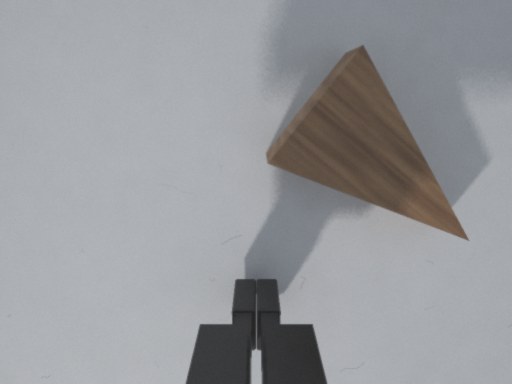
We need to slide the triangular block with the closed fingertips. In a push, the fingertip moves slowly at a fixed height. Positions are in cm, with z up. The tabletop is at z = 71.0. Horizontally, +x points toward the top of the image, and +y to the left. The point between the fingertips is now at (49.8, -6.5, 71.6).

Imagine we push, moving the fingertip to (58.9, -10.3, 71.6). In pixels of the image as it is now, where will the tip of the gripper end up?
(360, 91)

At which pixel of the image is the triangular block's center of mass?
(361, 151)

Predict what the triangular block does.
It slides, and turns clockwise by about 60° (seen from above).

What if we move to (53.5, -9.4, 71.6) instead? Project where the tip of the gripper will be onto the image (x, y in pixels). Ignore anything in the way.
(323, 226)

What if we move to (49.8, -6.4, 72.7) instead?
(253, 315)

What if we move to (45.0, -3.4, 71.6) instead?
(196, 374)
